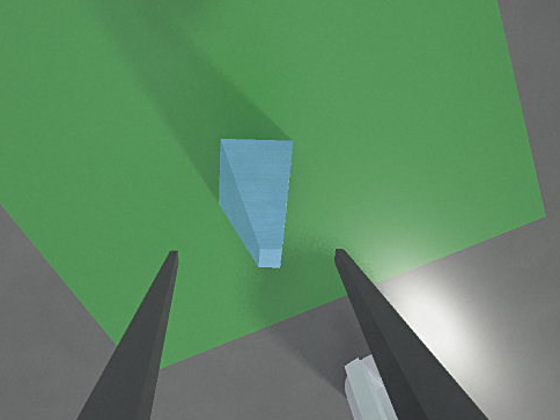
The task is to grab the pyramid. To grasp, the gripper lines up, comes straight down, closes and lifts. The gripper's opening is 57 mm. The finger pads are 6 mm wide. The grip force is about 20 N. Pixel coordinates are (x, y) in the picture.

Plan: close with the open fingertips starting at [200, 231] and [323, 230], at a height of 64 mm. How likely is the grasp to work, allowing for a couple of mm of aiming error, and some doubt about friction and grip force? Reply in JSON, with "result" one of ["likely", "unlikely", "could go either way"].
{"result": "likely"}
